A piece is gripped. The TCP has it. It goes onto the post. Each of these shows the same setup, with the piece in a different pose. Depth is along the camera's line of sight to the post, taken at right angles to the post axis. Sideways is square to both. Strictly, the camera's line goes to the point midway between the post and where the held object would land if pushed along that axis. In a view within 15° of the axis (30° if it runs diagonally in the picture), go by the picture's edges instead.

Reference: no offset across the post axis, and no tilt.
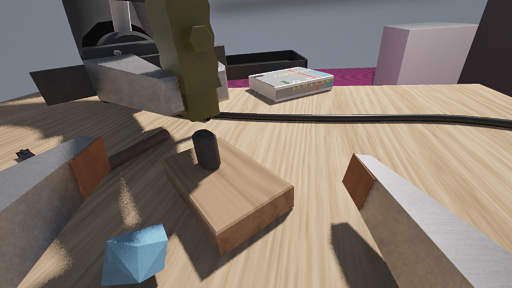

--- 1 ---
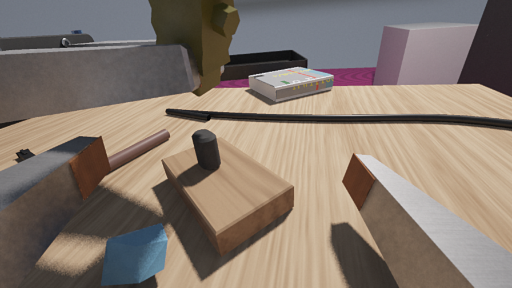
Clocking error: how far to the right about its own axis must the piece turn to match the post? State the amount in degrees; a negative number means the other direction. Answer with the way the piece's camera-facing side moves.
-19

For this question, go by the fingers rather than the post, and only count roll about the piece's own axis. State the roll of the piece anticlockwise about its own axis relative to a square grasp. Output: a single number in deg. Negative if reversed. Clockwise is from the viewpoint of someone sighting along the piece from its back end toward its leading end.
-19

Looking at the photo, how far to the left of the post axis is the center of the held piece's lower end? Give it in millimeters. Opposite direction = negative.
-1.6

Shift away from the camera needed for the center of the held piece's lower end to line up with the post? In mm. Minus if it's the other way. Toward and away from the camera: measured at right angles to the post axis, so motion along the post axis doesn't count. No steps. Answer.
-2.7

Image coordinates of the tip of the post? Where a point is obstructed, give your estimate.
(203, 133)

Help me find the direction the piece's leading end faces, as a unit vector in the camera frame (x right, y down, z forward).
[-0.17, 0.60, 0.78]

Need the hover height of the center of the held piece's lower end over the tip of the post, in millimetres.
27.9 mm

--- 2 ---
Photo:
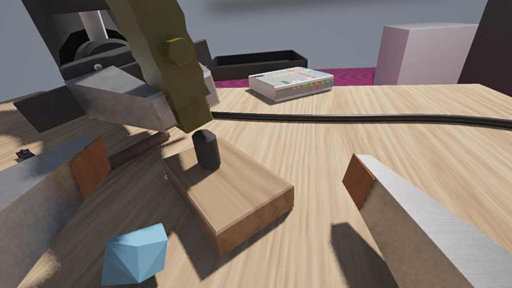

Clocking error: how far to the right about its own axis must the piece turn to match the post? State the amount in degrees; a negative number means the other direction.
-4

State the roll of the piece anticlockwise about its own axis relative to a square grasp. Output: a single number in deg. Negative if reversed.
0

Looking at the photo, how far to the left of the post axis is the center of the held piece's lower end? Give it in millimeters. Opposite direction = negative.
+4.4

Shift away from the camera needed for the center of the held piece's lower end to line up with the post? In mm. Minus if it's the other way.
+2.0

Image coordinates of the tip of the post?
(203, 133)

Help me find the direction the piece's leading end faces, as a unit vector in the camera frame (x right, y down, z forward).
[0.20, 0.80, 0.56]

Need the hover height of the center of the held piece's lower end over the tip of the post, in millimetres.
8.8 mm

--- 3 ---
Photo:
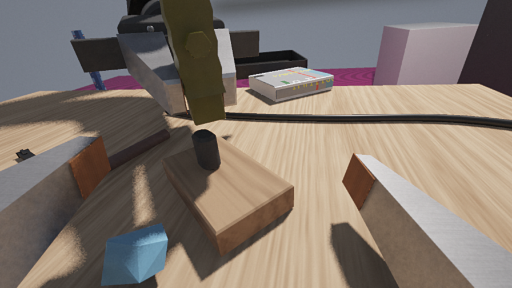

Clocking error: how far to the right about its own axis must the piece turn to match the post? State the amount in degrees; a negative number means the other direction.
+15

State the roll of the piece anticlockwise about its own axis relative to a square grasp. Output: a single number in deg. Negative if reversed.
0

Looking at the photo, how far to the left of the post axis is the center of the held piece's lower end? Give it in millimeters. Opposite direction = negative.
-4.0

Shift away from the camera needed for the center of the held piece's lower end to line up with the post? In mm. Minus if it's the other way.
+1.5

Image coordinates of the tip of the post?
(203, 133)

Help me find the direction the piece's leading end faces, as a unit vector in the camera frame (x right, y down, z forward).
[0.09, 0.85, 0.51]

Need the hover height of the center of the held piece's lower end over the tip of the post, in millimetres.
10.5 mm

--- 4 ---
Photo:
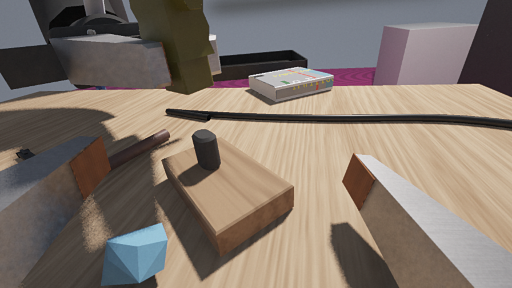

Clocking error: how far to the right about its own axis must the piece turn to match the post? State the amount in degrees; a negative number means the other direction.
-11

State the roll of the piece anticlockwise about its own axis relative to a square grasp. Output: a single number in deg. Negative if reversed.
+5

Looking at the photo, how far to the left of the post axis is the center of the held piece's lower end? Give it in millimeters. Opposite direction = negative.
+1.5

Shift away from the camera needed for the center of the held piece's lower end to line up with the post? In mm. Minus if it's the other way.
+0.7

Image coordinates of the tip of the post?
(203, 133)

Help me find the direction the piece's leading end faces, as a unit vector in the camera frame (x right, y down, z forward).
[0.13, 0.85, 0.51]

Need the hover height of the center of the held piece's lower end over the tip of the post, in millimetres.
25.5 mm

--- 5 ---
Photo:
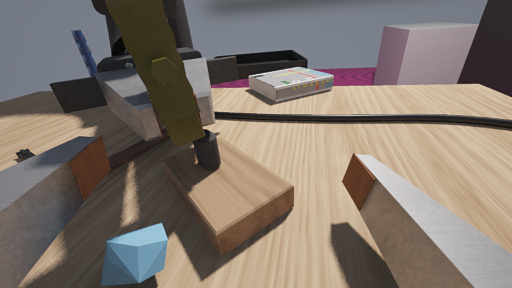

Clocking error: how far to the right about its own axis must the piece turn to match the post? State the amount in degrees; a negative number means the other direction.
+9

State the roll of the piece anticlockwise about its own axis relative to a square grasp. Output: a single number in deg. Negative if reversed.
+1

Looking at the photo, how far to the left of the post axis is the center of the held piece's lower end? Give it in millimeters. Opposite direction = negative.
+8.4

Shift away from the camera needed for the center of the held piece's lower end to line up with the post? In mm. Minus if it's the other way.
+3.0

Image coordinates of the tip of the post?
(203, 133)

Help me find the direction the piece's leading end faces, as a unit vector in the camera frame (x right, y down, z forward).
[0.19, 0.84, 0.52]

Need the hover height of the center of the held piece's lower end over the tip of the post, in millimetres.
2.6 mm

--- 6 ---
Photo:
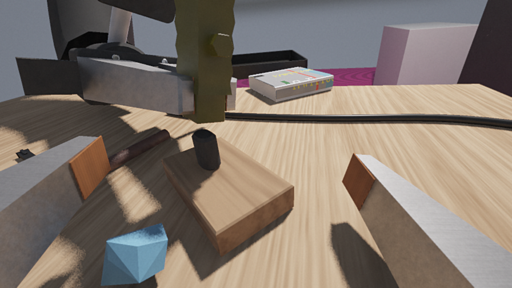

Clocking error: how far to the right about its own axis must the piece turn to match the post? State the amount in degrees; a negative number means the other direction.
0

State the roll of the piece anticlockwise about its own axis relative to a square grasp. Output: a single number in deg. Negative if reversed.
-7

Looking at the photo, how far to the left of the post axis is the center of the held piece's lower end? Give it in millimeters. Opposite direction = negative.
-1.6

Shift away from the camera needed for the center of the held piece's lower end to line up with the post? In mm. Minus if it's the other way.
-0.4

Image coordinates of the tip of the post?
(203, 133)

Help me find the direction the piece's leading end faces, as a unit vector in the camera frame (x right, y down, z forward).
[-0.08, 0.94, 0.32]

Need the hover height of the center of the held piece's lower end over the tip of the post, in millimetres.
8.3 mm

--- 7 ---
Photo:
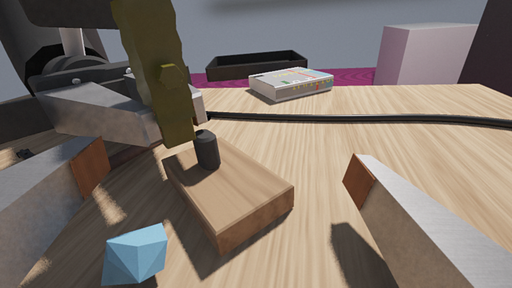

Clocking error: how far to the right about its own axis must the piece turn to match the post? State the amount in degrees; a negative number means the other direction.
0

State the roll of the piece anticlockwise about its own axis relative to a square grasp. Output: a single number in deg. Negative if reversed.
-11

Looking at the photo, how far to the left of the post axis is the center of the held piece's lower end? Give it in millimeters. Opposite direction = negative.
+14.3

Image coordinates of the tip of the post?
(203, 133)

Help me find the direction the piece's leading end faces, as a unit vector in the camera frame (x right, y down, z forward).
[0.05, 0.85, 0.52]

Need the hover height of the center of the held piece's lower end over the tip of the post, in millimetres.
0.6 mm
